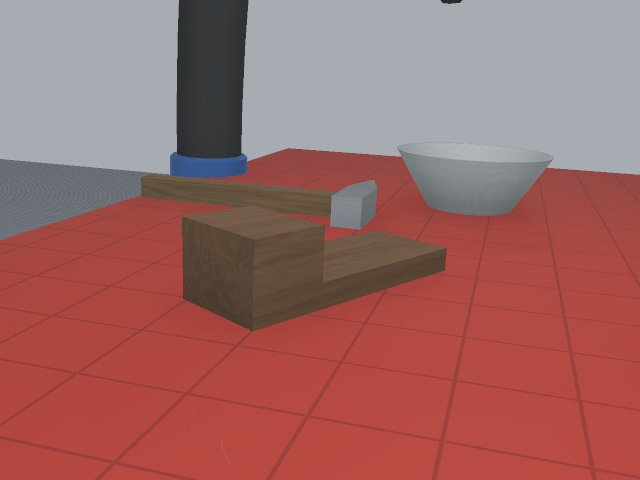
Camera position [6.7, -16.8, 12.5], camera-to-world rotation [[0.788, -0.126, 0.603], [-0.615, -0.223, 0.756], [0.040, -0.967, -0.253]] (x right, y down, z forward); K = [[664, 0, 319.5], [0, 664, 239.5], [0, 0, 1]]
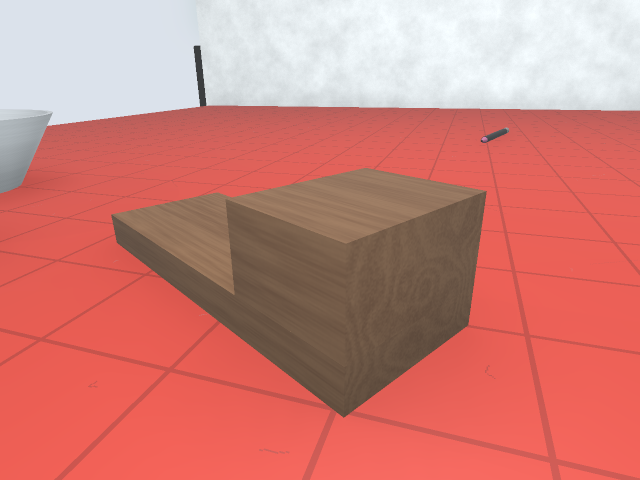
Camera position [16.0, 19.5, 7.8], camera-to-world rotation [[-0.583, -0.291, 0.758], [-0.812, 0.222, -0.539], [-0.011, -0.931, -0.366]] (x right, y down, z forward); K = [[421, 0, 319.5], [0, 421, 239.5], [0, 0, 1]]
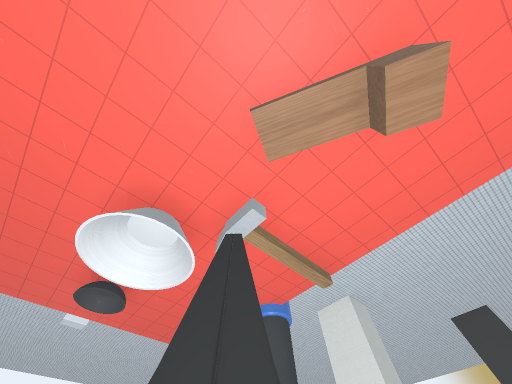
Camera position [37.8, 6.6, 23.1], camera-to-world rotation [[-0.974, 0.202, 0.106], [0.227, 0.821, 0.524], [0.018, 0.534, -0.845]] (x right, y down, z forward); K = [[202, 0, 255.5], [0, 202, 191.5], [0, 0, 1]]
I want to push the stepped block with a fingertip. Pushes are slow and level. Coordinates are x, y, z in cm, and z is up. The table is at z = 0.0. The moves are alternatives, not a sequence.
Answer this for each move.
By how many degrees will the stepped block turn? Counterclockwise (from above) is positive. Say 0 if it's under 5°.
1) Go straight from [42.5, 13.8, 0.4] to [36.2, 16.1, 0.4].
9
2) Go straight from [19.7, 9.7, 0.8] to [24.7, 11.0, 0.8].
0
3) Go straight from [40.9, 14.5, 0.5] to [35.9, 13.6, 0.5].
0
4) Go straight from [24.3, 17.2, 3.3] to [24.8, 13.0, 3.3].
15
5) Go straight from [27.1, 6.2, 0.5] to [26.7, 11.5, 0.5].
-21
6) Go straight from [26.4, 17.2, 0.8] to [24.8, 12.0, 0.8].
28
